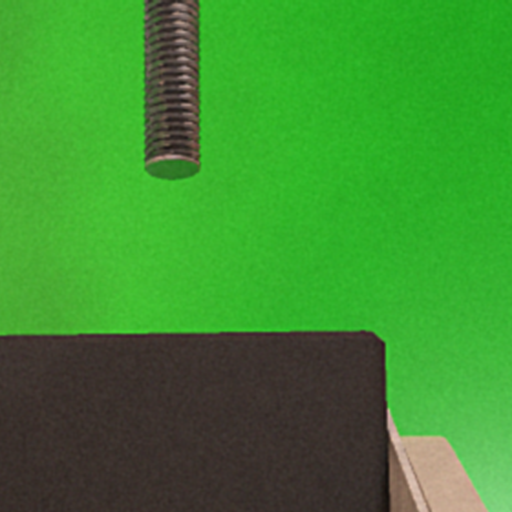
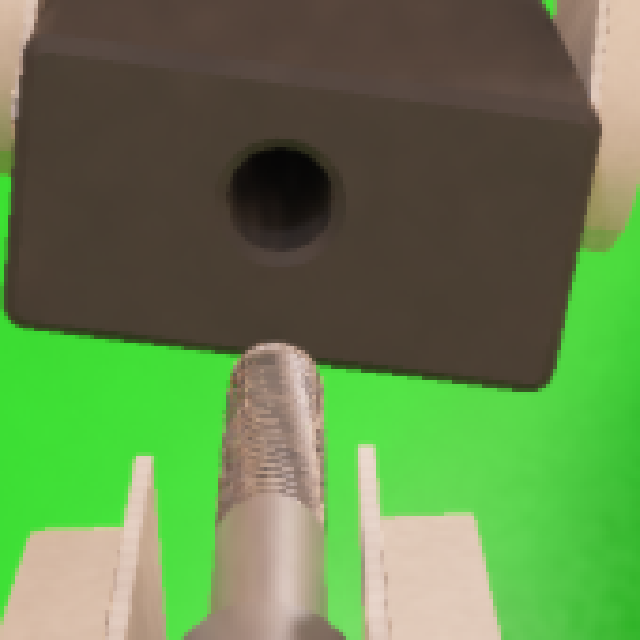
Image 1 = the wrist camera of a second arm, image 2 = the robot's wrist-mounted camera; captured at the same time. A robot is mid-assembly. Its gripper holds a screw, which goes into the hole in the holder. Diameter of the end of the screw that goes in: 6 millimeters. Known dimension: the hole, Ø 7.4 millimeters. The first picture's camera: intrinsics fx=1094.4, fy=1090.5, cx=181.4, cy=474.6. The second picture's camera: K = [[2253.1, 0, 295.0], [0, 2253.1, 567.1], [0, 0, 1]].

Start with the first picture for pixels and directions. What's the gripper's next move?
Shift the screw 5.5 mm to the near side. Then push it straight in.
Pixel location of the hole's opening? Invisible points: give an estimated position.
(178, 353)
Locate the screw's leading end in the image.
(172, 169)
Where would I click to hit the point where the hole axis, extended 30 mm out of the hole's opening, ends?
(176, 56)
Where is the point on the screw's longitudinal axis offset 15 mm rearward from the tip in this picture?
(171, 31)
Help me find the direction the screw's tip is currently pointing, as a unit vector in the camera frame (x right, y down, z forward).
[0.01, 0.99, -0.11]
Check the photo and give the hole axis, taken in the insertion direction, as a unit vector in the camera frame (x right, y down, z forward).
[0.01, 0.99, -0.11]
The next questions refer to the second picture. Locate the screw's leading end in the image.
(275, 386)
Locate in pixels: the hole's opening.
(280, 203)
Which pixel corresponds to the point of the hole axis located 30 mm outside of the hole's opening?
(276, 355)
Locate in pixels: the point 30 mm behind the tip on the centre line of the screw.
(267, 605)
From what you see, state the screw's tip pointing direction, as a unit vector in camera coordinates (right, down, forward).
[0.00, -0.43, 0.90]
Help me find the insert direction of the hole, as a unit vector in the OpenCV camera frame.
[0.00, -0.43, 0.90]
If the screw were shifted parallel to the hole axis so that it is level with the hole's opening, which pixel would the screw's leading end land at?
(278, 280)
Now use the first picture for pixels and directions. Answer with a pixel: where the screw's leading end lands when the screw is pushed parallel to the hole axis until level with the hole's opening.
(173, 365)
